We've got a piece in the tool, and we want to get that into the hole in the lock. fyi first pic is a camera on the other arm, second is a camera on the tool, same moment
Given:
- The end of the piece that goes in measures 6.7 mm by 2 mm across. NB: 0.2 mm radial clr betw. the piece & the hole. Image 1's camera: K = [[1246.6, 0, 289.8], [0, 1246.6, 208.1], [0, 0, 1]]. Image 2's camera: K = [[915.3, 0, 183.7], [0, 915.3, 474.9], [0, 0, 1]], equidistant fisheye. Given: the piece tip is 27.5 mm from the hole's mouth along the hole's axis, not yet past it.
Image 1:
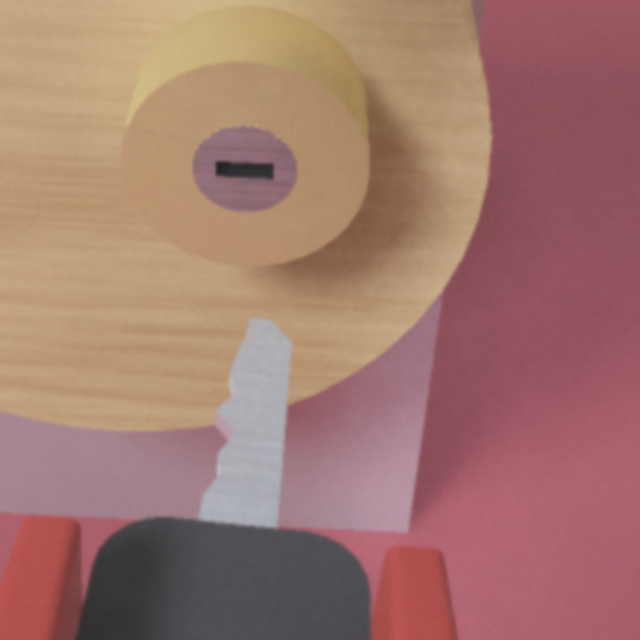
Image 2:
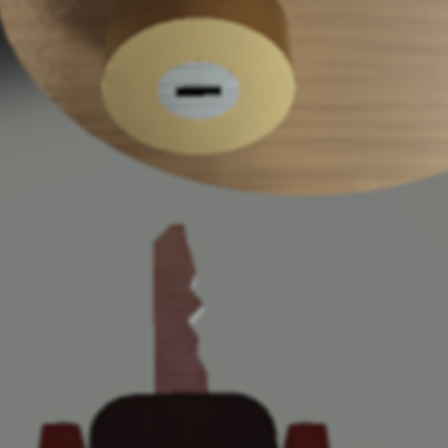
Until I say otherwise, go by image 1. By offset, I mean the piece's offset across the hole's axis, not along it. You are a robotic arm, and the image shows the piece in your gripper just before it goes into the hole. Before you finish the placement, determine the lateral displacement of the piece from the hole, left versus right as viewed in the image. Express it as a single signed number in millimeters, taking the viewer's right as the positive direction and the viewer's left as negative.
+3.2 mm
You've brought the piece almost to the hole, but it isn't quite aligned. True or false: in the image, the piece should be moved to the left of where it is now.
True
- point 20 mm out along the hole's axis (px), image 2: (199, 186)
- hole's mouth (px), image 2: (198, 91)
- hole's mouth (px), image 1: (244, 170)
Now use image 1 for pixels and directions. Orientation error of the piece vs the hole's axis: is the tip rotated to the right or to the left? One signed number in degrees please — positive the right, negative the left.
+1
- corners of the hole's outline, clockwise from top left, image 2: (175, 86), (221, 85), (221, 95), (176, 97)
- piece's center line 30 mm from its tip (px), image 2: (182, 424)
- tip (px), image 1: (259, 326)
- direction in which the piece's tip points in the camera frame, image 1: [0.06, -0.60, 0.80]
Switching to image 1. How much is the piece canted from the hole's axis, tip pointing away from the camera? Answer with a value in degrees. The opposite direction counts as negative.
0
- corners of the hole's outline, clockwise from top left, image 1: (215, 160), (274, 163), (273, 179), (215, 176)
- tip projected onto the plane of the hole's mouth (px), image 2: (177, 92)
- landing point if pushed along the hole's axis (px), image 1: (271, 171)
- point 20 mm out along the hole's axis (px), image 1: (233, 277)
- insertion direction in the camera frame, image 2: [0.00, -0.92, 0.38]
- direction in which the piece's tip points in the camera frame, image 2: [-0.02, -0.92, 0.38]
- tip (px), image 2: (177, 228)
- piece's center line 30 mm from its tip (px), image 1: (232, 570)
